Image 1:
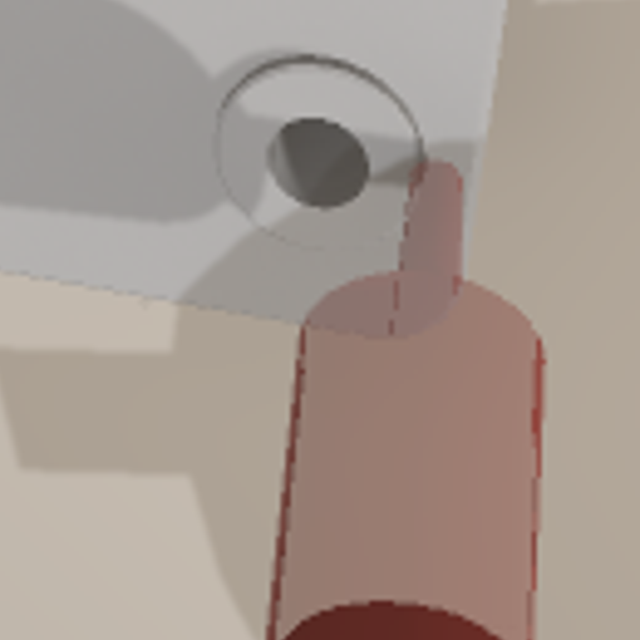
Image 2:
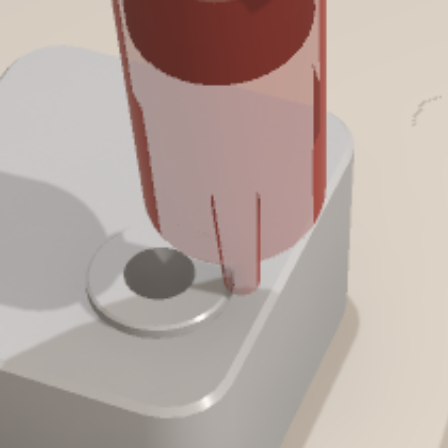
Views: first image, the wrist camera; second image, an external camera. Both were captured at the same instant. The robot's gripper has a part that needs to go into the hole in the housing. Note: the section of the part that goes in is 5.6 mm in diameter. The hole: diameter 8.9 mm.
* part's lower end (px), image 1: (436, 178)
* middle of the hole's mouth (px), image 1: (318, 163)
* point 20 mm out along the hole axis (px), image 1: (289, 296)
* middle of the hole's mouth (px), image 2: (159, 273)
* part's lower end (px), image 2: (241, 279)
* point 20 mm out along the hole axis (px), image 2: (152, 154)
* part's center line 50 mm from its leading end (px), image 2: (220, 19)
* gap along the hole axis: 1 mm
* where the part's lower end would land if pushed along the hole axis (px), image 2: (241, 286)
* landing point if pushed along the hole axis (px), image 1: (437, 170)
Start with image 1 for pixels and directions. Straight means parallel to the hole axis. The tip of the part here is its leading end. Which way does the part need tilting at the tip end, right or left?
Right
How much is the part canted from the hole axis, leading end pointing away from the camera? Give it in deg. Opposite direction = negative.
-12
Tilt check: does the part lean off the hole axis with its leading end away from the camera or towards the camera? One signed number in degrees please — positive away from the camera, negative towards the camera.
-12
